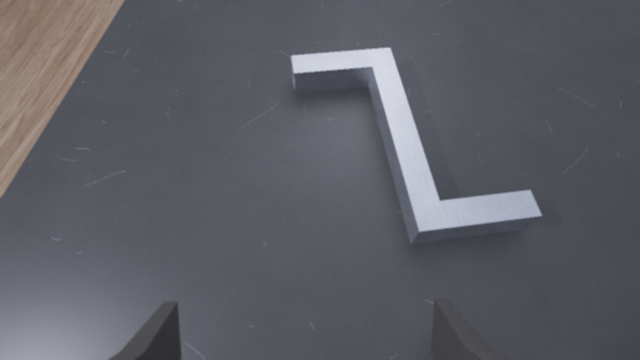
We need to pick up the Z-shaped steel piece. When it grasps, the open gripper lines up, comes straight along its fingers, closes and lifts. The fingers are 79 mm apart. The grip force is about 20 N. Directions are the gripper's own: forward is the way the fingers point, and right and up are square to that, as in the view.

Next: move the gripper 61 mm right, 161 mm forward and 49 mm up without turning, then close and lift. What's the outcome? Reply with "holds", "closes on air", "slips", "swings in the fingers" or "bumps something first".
holds

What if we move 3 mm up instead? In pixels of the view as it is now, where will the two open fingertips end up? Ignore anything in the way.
(179, 322) and (432, 318)

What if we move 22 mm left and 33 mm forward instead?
(149, 283) and (351, 281)
